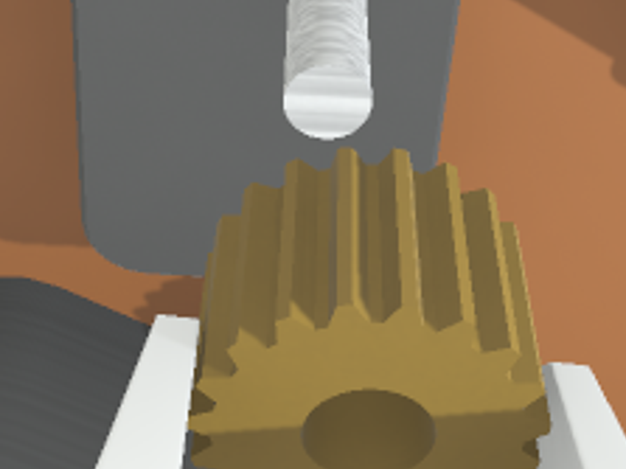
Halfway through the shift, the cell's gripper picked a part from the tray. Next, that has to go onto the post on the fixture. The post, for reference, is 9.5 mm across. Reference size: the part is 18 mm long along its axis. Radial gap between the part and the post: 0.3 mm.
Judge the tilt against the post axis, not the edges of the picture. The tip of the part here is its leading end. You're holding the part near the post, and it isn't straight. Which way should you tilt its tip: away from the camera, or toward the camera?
away
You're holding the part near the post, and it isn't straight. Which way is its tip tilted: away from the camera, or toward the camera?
toward
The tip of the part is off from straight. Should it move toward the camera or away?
away
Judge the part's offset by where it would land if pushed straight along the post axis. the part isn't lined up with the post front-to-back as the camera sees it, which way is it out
forward, toward the camera
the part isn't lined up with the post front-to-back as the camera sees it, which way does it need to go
back, away from the camera
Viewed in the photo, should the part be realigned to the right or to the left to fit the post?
Left
